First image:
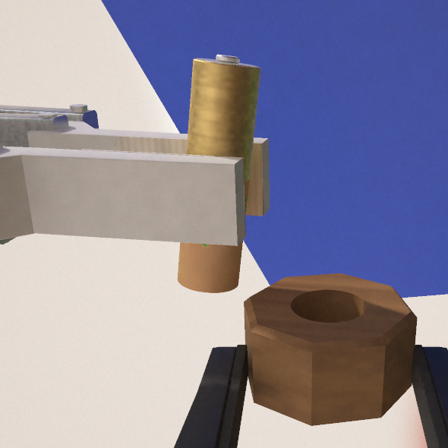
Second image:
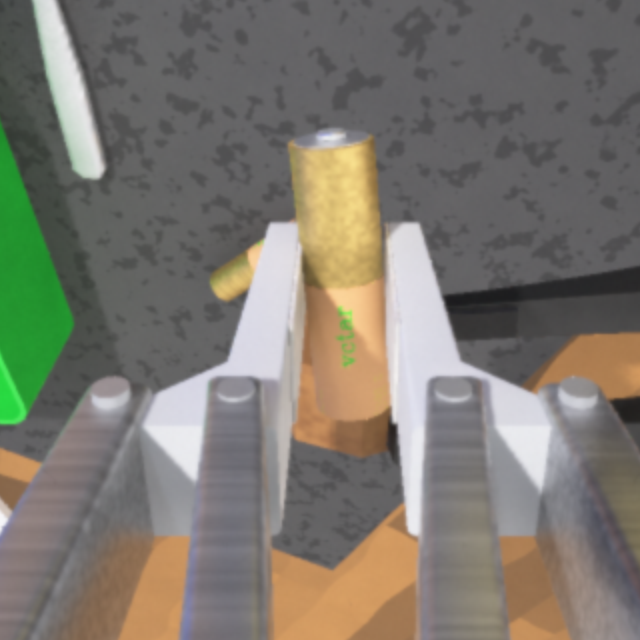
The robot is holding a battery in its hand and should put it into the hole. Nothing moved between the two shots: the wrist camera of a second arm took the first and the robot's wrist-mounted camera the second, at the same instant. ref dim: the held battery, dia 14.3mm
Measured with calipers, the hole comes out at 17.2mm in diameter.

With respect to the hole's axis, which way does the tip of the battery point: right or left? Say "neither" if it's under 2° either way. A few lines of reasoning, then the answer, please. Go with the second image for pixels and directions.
Tip at [354, 402]
50 mm back along its center line: [331, 138]
If it were straight, that would be at [356, 146]
The difference has a component of 26.0 px left
At about 6.13 px/mm, that's 26.0 / 6.13 = 4.2 mm
Its tail end leans asin(4.2 / 50) = 5° that way, so its tip points right
Final answer: right
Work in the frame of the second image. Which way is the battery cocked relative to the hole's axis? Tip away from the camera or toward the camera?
toward
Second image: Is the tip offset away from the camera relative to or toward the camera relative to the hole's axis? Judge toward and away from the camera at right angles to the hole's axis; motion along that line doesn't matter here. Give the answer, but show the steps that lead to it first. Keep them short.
The second image: tip at [354, 402], hole at [364, 329]
The first image: tip at [208, 282], hole at [328, 305]
Let g be the gap along the axis, d the offset away from the second image's camera, and s the offset to the right in the second image
s ≈ -1.8 mm
In the second image it looks -13.6 mm out along the axis: 0.86 g + 0.52 d = -13.6
In the first image it looks -28.6 mm across the axis (right is positive): 0.98 d - 0.18 s = -28.6
Solving: g = 2.0 mm, d = -29.5 mm
Final answer: toward
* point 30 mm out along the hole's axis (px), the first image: [331, 175]
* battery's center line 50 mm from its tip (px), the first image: [227, 62]
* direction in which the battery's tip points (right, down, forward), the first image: [-0.13, 0.94, 0.33]
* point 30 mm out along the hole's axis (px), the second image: [366, 203]
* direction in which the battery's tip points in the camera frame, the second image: [0.08, 0.93, 0.35]
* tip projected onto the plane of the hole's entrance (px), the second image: [354, 410]
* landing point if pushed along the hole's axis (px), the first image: [208, 289]
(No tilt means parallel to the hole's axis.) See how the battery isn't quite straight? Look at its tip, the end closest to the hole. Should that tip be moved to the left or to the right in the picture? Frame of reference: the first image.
Right
